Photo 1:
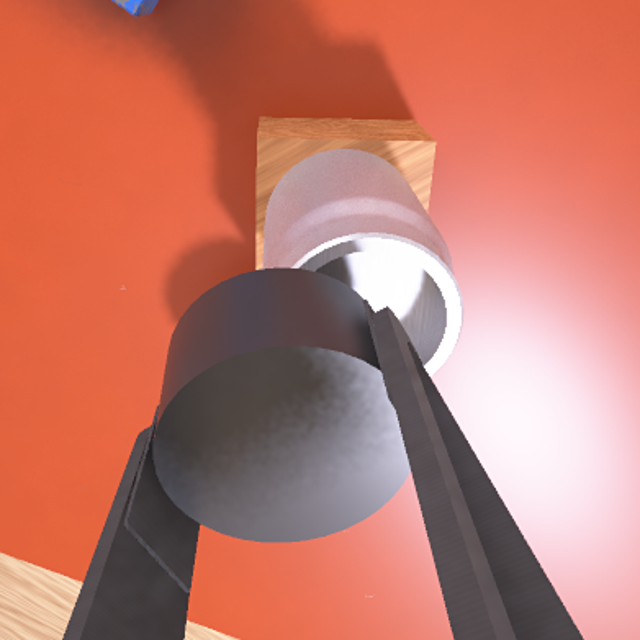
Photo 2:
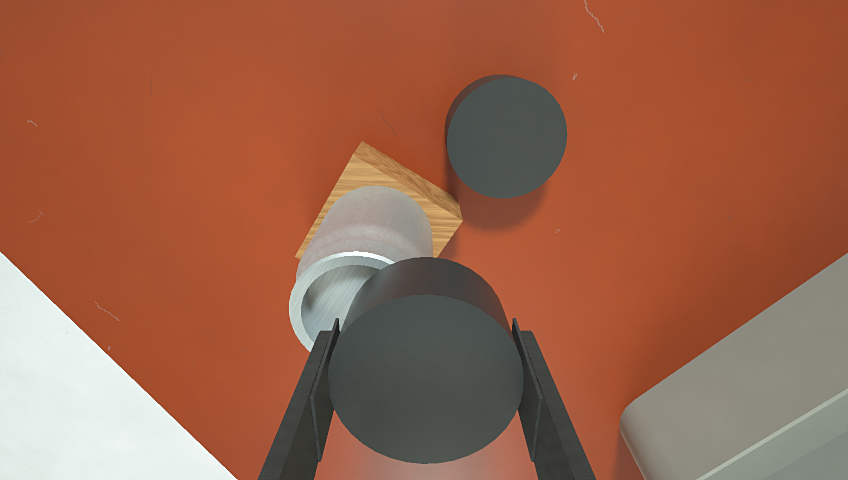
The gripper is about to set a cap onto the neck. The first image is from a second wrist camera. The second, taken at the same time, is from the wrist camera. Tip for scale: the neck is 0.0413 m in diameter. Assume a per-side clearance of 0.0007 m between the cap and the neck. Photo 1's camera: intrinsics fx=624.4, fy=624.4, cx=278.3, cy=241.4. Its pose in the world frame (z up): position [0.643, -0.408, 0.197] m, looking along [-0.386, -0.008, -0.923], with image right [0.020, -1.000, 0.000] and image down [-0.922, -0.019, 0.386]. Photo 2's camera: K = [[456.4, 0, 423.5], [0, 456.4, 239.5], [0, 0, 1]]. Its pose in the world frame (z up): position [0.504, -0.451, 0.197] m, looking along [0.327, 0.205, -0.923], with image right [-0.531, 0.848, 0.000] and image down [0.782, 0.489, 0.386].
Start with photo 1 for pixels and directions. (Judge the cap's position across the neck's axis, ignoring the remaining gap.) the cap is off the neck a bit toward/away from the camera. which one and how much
away, 5.0 mm

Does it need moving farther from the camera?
No.

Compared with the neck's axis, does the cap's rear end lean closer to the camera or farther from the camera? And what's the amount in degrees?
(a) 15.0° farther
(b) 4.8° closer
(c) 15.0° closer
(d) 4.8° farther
d

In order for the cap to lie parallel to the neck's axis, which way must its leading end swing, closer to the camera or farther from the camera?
Farther

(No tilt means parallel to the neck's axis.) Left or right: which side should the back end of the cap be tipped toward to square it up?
Left

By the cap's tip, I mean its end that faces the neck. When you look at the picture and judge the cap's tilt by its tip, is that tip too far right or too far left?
The tip is too far left.
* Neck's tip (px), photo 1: [367, 324]
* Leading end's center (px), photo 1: [278, 362]
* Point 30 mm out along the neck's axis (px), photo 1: [390, 414]
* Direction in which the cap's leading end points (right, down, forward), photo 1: [-0.06, -0.45, 0.89]
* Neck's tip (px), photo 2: [358, 316]
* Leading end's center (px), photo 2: [426, 331]
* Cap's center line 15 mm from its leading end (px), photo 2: [425, 360]
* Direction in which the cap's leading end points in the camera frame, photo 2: [0.01, -0.30, 0.96]
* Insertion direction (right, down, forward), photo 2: [0.00, -0.39, 0.92]
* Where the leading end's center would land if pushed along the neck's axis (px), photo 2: [426, 325]
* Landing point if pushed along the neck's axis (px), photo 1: [278, 354]
